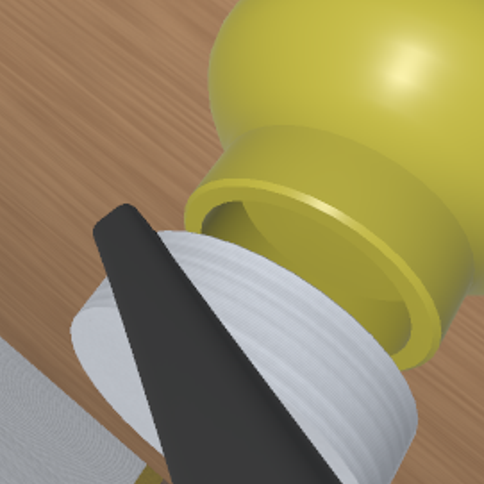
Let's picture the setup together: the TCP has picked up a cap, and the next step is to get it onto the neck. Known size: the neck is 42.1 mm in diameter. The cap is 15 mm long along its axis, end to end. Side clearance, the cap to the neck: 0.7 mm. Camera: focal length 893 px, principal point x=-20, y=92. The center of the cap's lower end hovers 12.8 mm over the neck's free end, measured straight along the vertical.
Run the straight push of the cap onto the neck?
Yes. It's lined up and straight, so guide it straight on.
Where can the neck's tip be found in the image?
x=298, y=281
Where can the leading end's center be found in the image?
x=257, y=343
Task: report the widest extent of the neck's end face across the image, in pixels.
280 px
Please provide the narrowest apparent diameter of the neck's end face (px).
131 px
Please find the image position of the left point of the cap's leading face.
x=127, y=254
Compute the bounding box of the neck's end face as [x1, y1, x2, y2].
[186, 186, 432, 372]
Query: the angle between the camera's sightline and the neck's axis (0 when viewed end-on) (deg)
60°
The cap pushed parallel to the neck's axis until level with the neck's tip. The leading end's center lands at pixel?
x=297, y=281
